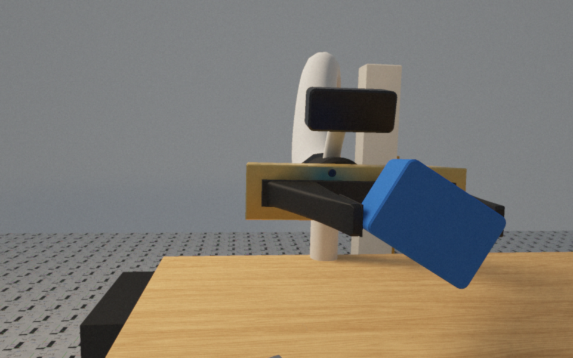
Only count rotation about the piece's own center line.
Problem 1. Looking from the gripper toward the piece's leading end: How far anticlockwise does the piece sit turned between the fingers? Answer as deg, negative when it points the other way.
31.2
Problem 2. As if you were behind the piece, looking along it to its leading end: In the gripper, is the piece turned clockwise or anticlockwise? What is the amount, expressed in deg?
anticlockwise, 31.2 deg
